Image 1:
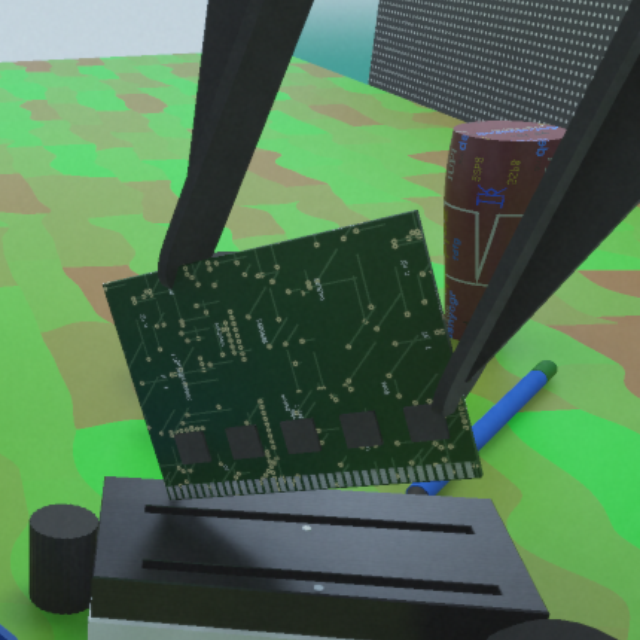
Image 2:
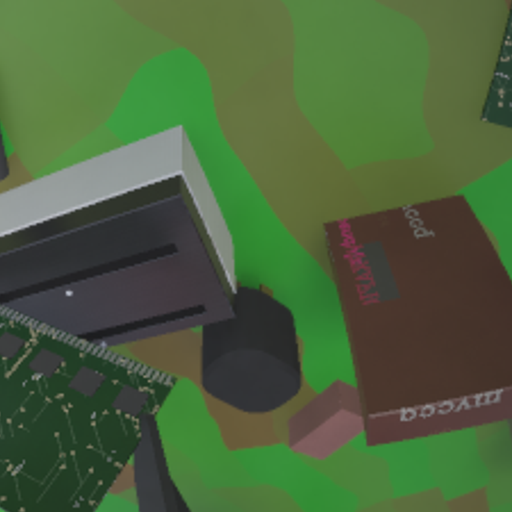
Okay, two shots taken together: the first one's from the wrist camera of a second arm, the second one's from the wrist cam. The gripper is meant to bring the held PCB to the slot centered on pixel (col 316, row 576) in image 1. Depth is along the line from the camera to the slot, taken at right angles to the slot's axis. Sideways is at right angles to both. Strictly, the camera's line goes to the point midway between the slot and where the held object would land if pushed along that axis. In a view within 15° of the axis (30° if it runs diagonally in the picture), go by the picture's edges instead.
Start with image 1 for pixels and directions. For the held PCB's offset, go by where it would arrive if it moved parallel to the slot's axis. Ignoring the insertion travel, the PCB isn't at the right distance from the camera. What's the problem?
It's too far from the camera.
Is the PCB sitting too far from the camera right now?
Yes
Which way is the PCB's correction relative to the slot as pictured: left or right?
Right
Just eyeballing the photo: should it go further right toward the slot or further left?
It should go further right.
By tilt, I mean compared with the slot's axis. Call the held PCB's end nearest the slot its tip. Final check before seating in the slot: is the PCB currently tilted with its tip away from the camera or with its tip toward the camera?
It is tilted with its tip 6° toward the camera.
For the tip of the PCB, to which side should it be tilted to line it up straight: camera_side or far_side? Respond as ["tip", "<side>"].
["tip", "far_side"]
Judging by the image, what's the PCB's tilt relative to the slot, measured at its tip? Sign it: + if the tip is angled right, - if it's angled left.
21°
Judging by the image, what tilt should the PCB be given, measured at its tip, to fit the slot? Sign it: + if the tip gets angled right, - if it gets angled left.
-21°
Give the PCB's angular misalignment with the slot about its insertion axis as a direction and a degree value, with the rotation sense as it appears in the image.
clockwise 26 deg
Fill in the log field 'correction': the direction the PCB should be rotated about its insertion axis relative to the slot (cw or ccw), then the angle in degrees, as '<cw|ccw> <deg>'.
ccw 26
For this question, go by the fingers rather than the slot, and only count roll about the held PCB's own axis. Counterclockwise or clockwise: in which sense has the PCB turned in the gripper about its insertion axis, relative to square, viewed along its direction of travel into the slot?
Counterclockwise
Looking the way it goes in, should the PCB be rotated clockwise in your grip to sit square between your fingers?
Yes
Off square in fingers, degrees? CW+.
-7°
